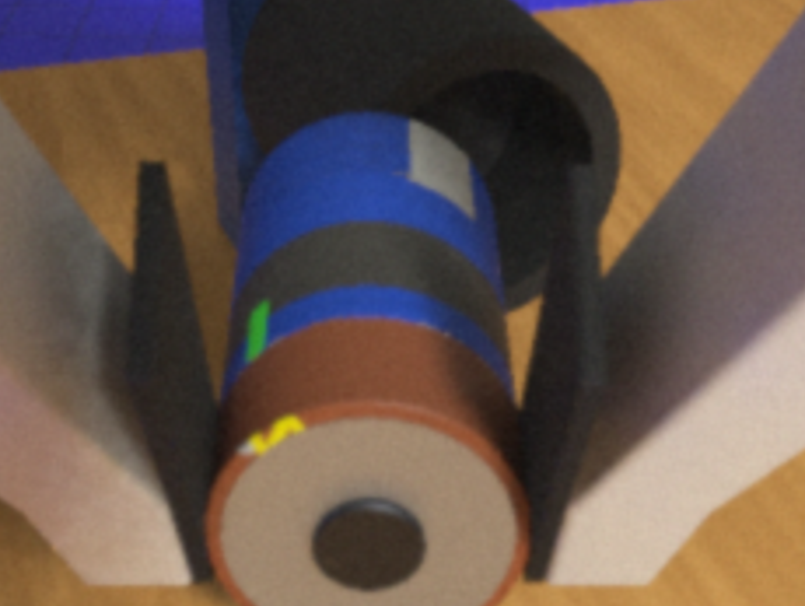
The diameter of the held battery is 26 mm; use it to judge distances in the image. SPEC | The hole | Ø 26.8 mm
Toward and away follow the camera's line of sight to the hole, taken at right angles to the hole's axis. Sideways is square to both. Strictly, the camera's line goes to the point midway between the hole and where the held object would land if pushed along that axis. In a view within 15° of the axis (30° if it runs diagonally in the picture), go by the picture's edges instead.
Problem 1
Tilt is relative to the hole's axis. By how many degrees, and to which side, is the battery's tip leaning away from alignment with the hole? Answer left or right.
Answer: 16 degrees, right
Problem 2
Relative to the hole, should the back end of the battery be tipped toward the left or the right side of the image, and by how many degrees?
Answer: Toward the right side, 16 degrees
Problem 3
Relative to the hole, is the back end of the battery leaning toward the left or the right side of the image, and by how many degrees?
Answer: Toward the left side, 16 degrees
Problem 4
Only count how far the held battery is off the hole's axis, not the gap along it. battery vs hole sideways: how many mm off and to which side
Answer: 12.0 mm, left
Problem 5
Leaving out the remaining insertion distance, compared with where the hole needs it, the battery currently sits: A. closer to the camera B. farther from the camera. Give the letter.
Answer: A
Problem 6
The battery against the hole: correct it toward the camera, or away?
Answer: away
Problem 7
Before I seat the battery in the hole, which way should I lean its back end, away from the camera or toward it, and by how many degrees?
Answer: Away from the camera, by 12 degrees.
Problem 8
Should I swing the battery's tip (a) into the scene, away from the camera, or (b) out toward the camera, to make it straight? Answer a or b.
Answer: b
